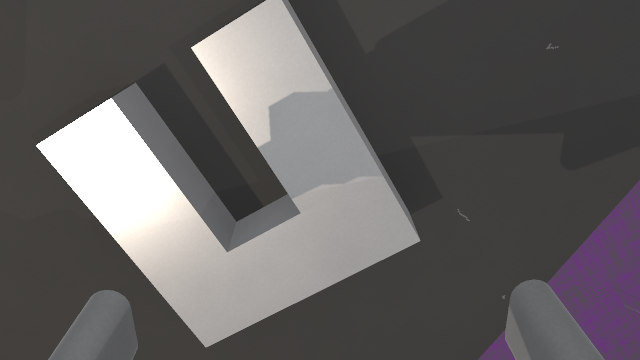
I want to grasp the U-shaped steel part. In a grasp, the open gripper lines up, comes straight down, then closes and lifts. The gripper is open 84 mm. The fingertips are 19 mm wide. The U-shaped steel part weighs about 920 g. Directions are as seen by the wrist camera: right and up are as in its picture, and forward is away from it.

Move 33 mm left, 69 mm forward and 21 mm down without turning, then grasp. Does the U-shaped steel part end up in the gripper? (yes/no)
no
